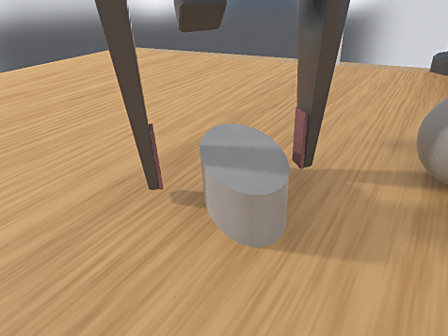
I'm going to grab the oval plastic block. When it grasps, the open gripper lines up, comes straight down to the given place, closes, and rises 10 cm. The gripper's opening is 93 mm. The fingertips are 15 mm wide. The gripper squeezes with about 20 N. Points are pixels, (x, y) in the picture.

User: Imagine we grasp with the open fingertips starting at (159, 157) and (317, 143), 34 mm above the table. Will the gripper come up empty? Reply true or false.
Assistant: true
